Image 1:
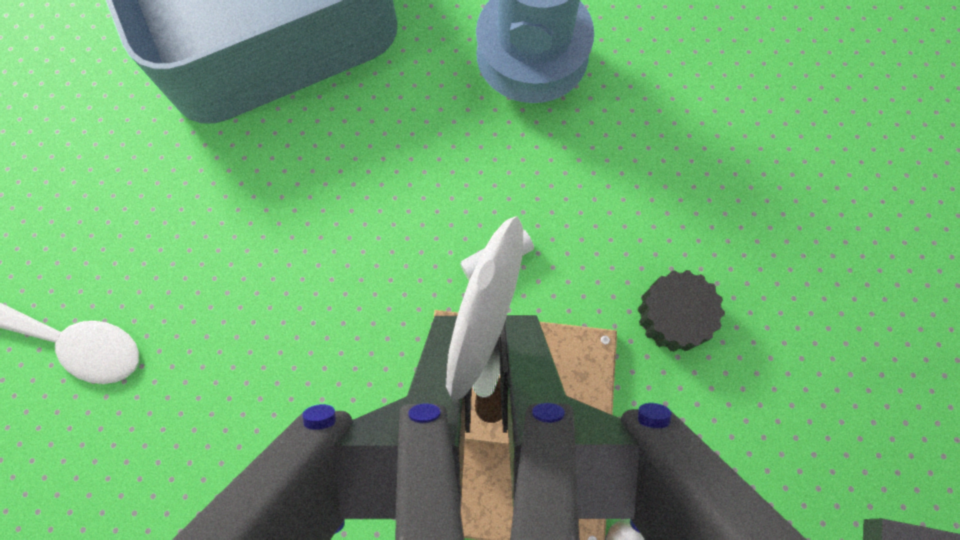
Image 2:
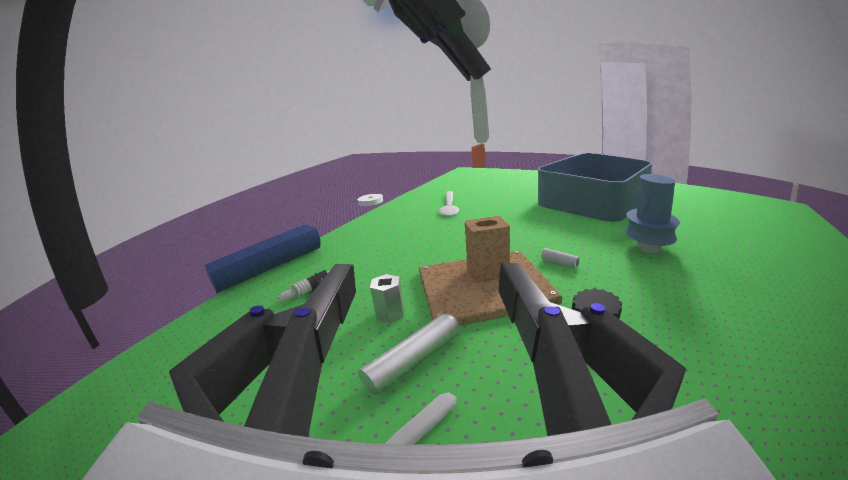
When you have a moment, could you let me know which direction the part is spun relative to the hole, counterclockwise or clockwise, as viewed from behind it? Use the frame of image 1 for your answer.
Clockwise
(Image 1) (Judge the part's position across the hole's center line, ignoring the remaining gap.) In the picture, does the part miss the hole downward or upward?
It misses upward in the picture.
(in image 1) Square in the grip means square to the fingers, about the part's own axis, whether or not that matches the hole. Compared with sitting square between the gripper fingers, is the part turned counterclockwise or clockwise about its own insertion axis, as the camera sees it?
Clockwise
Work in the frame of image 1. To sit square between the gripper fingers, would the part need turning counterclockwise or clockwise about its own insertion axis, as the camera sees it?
Counterclockwise
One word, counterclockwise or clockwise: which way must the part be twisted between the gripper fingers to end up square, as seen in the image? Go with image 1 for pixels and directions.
counterclockwise
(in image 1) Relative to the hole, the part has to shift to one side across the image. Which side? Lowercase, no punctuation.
right
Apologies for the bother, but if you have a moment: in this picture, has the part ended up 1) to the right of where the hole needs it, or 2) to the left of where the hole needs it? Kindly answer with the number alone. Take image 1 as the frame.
2
